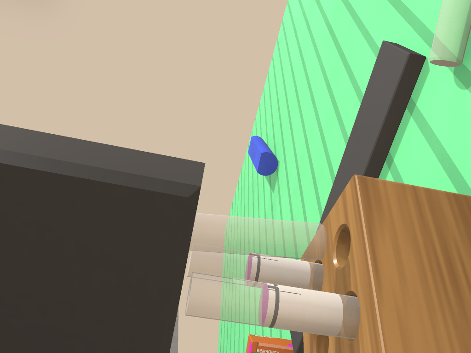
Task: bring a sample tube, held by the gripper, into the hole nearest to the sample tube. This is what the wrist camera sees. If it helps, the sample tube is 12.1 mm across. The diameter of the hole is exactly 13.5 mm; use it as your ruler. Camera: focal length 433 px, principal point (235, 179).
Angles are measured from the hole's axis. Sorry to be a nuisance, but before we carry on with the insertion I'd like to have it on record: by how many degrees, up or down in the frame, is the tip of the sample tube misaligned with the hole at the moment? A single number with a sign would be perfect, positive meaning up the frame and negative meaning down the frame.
+5°
